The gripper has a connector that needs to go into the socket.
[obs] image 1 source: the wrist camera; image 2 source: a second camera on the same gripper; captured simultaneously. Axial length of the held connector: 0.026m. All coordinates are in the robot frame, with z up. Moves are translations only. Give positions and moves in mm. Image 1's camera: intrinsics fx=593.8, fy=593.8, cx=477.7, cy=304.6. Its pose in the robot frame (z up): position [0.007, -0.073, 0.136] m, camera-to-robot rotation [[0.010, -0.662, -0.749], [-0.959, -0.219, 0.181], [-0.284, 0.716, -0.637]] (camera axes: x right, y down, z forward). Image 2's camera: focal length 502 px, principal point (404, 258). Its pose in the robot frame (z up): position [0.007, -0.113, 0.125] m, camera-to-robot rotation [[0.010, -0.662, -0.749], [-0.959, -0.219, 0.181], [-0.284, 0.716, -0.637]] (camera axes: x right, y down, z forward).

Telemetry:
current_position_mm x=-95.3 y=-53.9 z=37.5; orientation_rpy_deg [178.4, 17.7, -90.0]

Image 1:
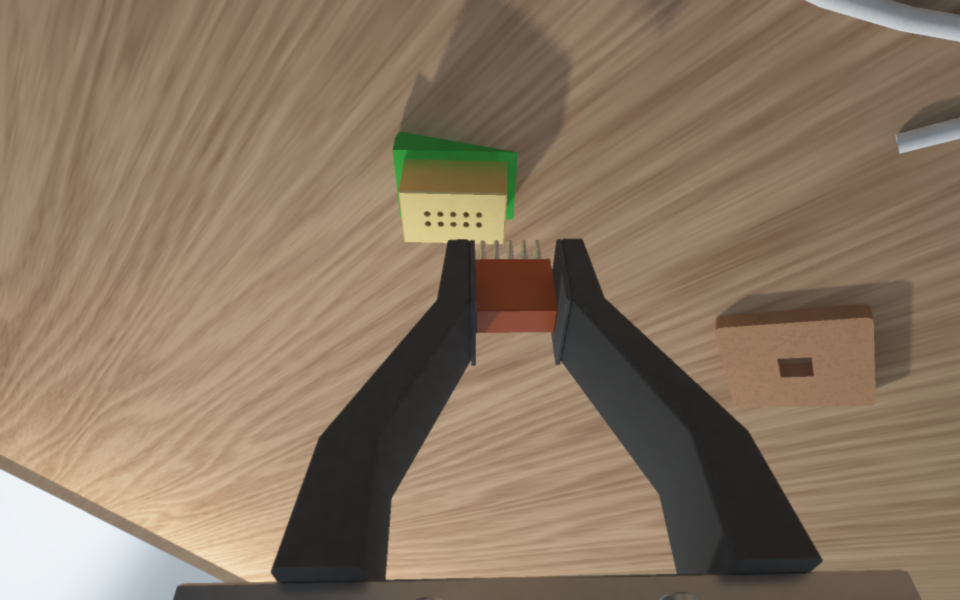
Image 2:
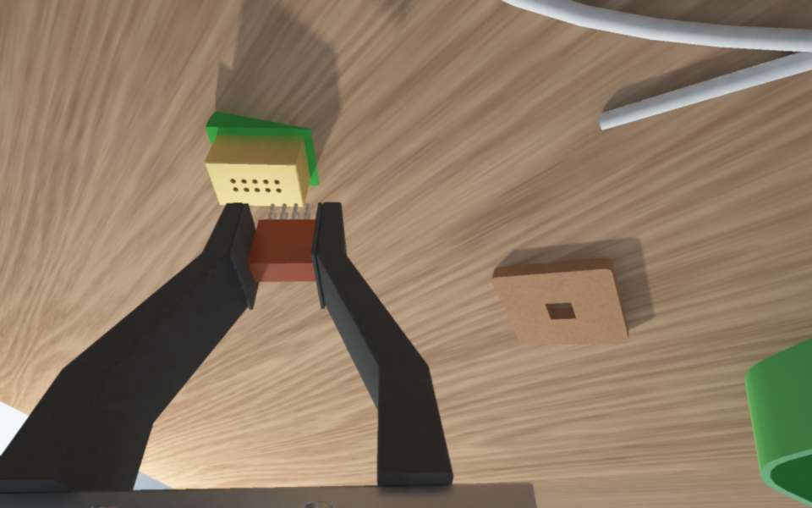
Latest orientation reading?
[178.4, 17.7, -90.0]
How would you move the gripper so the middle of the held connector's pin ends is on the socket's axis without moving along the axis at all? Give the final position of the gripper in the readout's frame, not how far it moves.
x=-95.9 y=-39.3 z=41.5
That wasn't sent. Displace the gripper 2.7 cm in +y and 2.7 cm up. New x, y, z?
x=-95.3 y=-26.9 z=64.5
